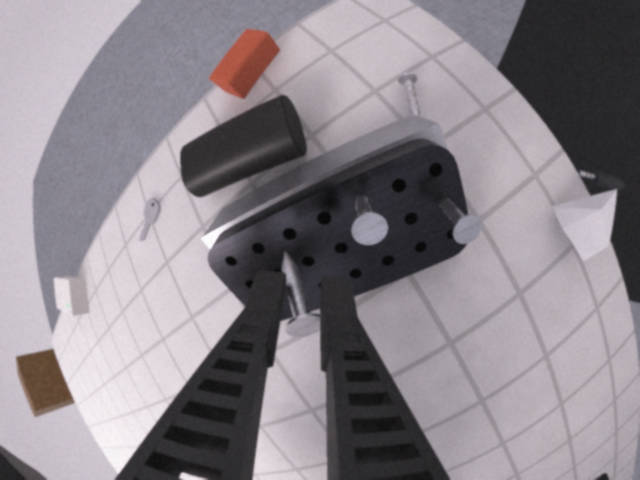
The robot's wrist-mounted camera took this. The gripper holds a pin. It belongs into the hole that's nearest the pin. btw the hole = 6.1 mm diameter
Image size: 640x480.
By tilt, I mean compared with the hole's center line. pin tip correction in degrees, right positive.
18

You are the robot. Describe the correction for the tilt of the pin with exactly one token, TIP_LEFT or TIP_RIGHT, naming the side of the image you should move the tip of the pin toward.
TIP_RIGHT

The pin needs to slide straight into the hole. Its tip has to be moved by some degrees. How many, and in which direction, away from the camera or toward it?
5 degrees, away from the camera.

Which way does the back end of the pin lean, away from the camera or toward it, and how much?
Away from the camera, 5 degrees.

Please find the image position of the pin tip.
[285, 252]

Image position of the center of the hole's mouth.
[289, 234]

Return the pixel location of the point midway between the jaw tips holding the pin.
[303, 283]

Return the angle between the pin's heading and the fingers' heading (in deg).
22°

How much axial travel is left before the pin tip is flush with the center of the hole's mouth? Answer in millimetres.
14.7 mm

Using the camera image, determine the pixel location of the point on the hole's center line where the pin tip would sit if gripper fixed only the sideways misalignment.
[285, 254]

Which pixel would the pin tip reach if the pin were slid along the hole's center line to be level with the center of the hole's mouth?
[289, 232]
